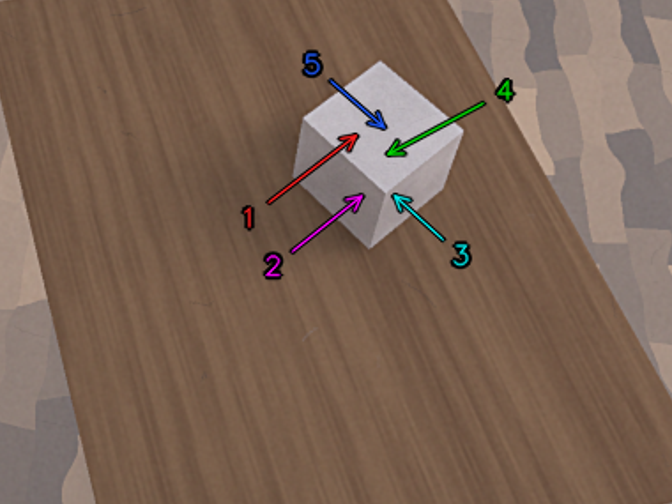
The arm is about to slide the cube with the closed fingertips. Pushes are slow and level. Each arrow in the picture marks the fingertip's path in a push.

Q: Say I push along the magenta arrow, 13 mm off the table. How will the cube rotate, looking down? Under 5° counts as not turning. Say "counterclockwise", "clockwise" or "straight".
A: counterclockwise
